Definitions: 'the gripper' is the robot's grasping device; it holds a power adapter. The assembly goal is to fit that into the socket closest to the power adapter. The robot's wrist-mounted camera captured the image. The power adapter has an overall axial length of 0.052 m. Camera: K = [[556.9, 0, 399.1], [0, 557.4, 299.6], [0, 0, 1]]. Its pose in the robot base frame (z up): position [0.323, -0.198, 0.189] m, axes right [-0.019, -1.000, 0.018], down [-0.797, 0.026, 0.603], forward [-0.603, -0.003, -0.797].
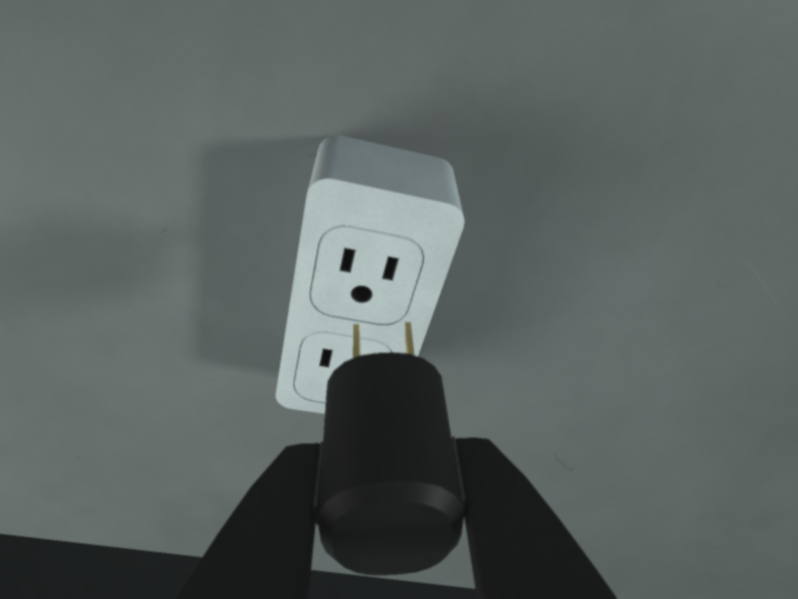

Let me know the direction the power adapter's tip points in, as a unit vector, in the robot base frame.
[0.01, 0.04, -1.00]
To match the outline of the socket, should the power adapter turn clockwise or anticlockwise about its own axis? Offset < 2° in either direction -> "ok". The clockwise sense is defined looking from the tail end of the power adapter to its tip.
clockwise
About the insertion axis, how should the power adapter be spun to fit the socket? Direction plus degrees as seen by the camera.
CW 14°
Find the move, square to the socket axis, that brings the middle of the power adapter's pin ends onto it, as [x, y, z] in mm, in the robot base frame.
[1.1, 5.3, 0.0]
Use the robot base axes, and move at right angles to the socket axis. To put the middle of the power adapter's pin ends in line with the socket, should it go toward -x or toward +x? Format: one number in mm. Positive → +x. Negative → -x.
1.1
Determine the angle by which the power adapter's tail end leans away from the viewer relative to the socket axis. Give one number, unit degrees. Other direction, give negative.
0
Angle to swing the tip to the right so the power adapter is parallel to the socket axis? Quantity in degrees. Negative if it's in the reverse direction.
2
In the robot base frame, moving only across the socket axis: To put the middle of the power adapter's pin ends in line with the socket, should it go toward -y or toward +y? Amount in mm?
+y, 5.3 mm
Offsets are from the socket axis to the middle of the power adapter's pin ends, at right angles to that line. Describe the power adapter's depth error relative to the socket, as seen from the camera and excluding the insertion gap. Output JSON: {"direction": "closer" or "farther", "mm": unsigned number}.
{"direction": "farther", "mm": 0.7}
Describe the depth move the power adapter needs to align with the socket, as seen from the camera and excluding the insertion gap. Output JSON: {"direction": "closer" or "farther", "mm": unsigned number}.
{"direction": "closer", "mm": 0.7}
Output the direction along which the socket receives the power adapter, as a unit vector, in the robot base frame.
[0.00, 0.00, -1.00]
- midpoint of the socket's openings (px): [365, 278]
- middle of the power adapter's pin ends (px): [382, 346]
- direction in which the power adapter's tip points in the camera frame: [-0.06, -0.61, 0.79]
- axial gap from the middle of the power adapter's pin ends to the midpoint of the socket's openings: 29.0 mm
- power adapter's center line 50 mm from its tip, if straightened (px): [381, 529]
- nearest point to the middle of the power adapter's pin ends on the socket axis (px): [362, 344]
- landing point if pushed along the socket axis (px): [383, 281]
